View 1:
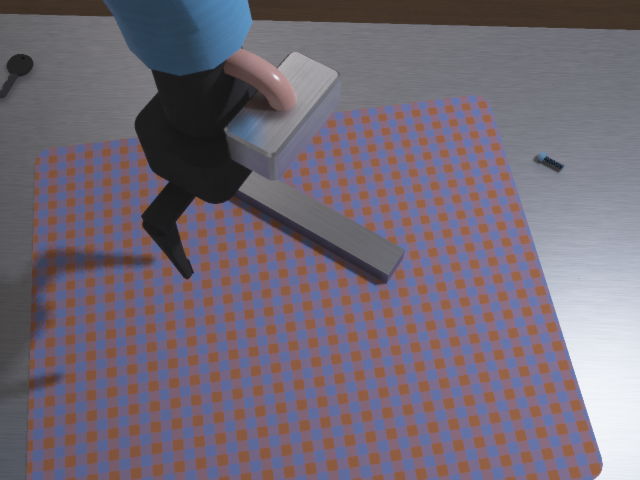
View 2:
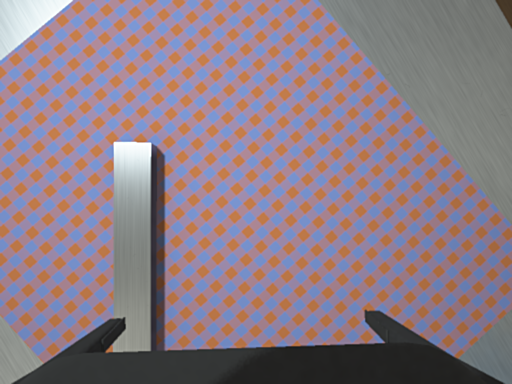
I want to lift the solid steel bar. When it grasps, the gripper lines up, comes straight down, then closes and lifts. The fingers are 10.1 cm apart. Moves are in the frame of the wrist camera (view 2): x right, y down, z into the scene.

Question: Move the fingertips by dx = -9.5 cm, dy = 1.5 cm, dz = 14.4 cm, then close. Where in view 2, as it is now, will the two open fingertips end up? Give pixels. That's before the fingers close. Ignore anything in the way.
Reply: (79, 274) and (199, 271)

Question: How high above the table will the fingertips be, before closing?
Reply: 0.7 cm

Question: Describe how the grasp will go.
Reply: It's held firmly, and lifts cleanly.

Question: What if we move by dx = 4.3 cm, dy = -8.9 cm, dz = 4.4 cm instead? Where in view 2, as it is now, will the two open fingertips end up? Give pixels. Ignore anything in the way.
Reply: (235, 129) and (415, 127)

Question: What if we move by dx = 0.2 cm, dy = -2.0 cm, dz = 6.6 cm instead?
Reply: (170, 249) and (334, 245)
